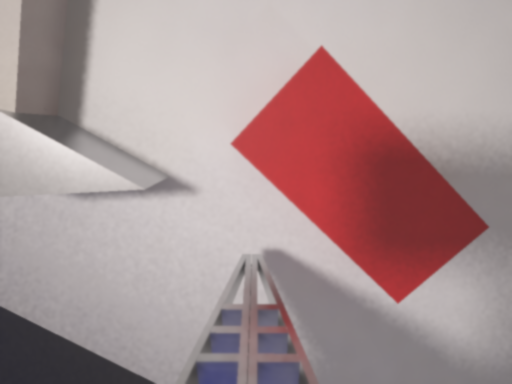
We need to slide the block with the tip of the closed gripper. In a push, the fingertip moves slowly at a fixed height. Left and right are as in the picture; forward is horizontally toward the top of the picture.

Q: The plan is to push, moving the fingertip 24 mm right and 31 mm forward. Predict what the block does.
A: It slides, and turns clockwise by about 15° (seen from above).
